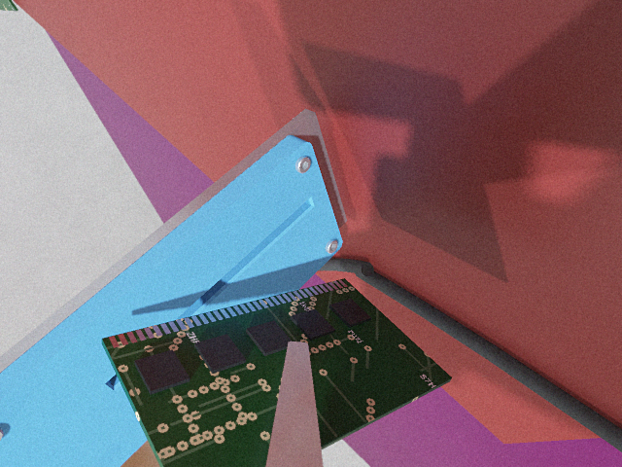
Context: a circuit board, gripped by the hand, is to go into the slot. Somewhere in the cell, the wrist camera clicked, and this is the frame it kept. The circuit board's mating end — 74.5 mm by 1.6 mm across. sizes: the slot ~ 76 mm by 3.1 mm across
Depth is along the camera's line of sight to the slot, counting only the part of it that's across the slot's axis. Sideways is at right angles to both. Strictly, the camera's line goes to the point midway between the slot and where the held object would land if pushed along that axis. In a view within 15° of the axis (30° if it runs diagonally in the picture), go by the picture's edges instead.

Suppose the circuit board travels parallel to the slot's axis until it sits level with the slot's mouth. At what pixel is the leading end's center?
(220, 284)
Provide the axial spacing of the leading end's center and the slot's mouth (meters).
0.0113 m
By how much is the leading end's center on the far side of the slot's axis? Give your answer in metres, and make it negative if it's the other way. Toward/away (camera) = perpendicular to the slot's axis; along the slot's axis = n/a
-0.0005
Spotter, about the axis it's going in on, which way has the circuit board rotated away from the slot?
Clockwise
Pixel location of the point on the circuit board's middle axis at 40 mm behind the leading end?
(334, 416)
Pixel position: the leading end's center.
(244, 304)
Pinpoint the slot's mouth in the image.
(220, 285)
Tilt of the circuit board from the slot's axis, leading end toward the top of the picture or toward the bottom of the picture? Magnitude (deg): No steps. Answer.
Up, 8.6 degrees
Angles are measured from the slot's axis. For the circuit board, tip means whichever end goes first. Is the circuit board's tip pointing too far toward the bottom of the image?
No
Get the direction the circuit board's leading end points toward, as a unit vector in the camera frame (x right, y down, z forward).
[-0.59, -0.52, 0.62]
